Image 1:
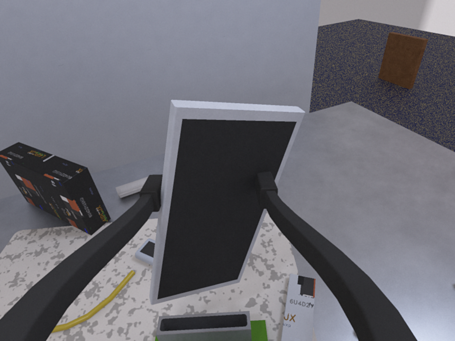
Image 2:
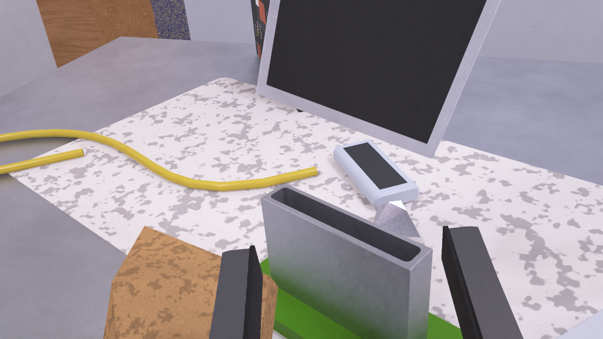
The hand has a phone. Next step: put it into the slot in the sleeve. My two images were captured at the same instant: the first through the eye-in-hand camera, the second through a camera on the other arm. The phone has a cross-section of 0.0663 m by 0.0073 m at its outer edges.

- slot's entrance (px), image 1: [203, 322]
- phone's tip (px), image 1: [197, 288]
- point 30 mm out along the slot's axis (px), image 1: [198, 302]
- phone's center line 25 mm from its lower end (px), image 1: [203, 266]
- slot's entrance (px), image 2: [339, 220]
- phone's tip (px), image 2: [344, 120]
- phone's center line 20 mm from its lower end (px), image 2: [358, 70]
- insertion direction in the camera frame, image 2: [0.07, 0.86, 0.51]
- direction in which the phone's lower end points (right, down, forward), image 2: [-0.18, 0.76, 0.63]
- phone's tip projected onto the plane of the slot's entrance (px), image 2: [347, 215]
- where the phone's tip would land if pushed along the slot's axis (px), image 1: [204, 316]
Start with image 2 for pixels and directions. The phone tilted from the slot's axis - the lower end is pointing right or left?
left
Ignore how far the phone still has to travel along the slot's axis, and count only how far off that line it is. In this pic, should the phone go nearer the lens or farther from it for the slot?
Nearer
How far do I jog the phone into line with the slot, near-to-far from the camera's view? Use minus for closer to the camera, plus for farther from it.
-3.0 mm
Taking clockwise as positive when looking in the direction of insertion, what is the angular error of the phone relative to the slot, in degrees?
-22°
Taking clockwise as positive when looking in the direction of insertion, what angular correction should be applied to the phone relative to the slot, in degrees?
22°
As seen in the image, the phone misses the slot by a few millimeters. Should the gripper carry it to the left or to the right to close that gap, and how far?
To the left, 3.2 mm
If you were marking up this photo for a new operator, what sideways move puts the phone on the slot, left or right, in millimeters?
Left, 3.2 mm
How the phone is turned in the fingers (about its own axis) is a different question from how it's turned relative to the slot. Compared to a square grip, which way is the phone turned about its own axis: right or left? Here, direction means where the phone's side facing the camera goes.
right
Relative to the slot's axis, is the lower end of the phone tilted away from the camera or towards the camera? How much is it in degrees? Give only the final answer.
8 deg away
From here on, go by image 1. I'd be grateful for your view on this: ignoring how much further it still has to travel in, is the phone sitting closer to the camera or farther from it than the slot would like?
farther
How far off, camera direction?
4.1 mm too far from the camera.
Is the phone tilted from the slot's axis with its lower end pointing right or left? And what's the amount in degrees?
17 deg left
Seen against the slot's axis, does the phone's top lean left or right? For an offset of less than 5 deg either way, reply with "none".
right
